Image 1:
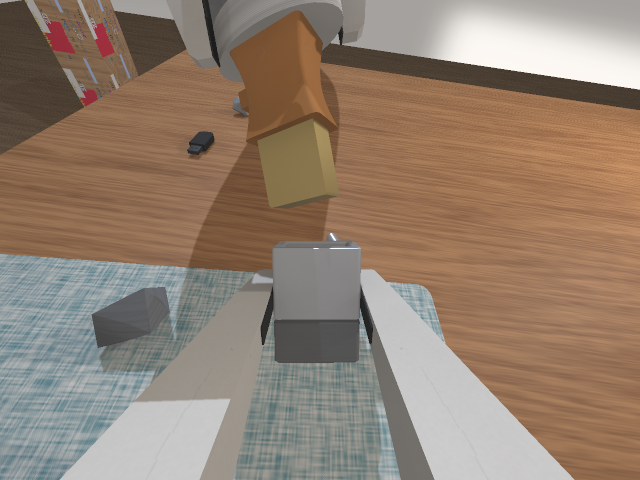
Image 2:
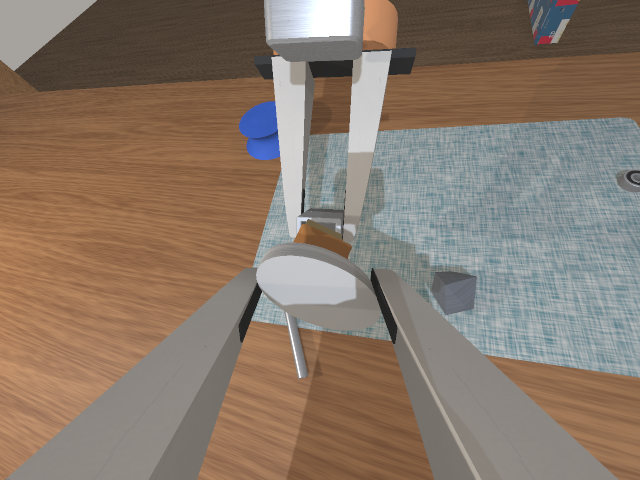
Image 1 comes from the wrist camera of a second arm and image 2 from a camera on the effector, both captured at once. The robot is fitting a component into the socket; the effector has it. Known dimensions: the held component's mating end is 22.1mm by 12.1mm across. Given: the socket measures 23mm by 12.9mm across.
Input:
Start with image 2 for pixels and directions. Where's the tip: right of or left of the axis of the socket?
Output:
Right

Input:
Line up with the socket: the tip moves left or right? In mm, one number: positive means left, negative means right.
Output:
4

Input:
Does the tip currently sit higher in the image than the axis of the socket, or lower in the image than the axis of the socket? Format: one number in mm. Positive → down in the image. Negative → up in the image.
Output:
-3

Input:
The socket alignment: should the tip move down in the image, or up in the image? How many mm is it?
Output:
Down, 3 mm

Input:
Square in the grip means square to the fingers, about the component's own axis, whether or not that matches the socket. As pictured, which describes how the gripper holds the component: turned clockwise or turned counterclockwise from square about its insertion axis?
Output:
It's held turned clockwise from square.

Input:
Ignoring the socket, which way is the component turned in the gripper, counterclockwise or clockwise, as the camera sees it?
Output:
It's turned clockwise in the gripper.

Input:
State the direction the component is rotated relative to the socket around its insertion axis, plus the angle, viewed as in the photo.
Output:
clockwise, 25°

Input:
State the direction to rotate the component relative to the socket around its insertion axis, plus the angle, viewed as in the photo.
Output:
counterclockwise, 25°

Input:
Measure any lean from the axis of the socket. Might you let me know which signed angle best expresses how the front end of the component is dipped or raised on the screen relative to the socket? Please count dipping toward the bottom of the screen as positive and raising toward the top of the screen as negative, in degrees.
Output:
-6°
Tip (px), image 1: (305,202)
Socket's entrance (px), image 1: (316,243)
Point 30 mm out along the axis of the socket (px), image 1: (316,161)
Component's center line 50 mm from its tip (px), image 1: (279,61)
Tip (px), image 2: (320,234)
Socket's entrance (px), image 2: (318,232)
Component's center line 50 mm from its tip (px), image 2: (320,273)
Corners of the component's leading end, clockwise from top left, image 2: (308,218), (340,233), (331,249), (300,235)
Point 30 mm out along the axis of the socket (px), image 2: (308,244)
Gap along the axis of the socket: 15 mm
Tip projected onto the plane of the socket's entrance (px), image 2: (324,228)
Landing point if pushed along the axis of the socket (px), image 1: (305,244)

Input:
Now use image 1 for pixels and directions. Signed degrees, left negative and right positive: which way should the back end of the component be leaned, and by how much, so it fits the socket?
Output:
+10°

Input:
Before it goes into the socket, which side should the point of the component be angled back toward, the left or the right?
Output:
It should be angled back toward the left.

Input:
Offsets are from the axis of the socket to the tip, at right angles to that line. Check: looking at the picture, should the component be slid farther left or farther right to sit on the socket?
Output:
Farther right

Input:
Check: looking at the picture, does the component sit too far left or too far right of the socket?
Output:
Too far left

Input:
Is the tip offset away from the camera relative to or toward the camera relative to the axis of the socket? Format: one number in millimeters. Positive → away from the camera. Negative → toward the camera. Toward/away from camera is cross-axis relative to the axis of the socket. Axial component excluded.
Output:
-3
